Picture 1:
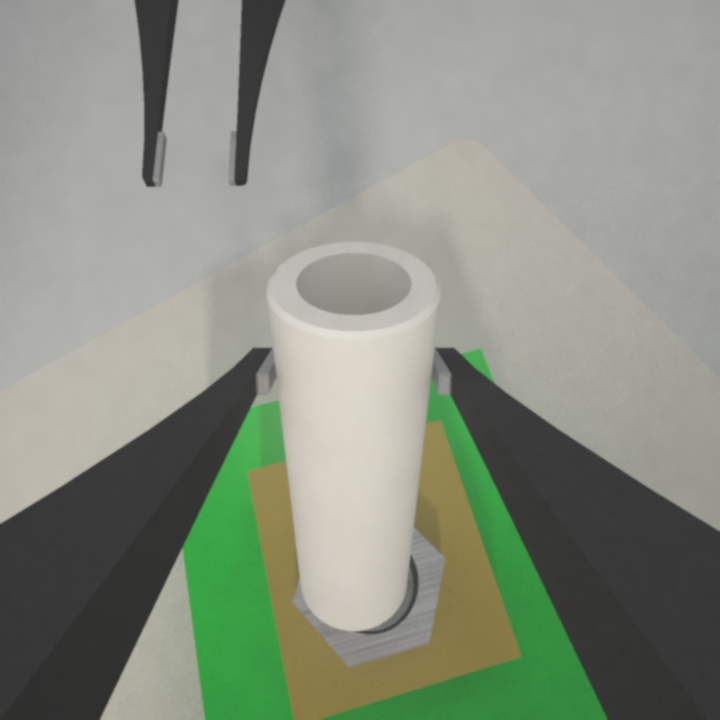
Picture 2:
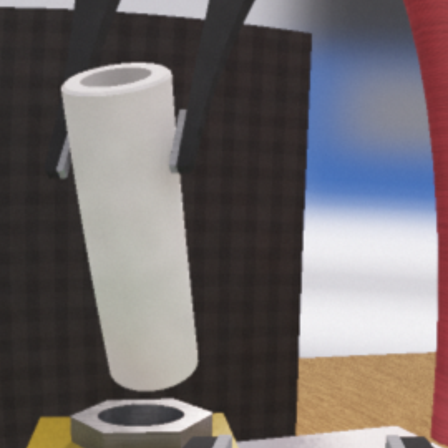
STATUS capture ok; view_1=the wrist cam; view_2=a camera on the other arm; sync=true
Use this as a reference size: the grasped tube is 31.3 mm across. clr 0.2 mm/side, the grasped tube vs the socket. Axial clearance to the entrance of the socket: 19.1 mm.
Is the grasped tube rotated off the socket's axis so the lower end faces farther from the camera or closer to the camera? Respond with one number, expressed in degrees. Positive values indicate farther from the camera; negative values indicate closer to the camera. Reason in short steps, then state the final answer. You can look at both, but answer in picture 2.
If it were straight, the grasped tube would be seen about 79° from end-on
It's seen about 54° from end-on
Its rear end leans 79 - 54 = 25° closer to the camera, so its lower end points farther from the camera
So: +25
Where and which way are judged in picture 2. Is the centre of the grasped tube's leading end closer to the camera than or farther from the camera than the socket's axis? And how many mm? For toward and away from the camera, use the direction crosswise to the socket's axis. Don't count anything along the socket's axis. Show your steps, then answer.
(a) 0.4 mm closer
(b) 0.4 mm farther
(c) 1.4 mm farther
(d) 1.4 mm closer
Lower end at (153, 362), socket at (141, 414)
Gap along the axis ≈ 19.1 mm
Pushed straight in, it lands at (154, 415)
Its miss has a component of 1.0 px closer to the camera
Scale that way ≈ 0.72 px/mm
Offset = 1.0 / 0.72 = 1.4 mm
So: d
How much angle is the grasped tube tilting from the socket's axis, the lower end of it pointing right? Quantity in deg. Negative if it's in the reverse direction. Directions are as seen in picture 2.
+7
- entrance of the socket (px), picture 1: (370, 580)
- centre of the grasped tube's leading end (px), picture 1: (353, 576)
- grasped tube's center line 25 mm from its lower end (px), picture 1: (353, 528)
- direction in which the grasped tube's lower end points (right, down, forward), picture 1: [0.00, 0.77, 0.63]
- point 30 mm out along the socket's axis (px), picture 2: (140, 331)
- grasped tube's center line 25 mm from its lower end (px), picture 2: (144, 302)
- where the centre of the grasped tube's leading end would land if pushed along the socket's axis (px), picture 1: (354, 579)
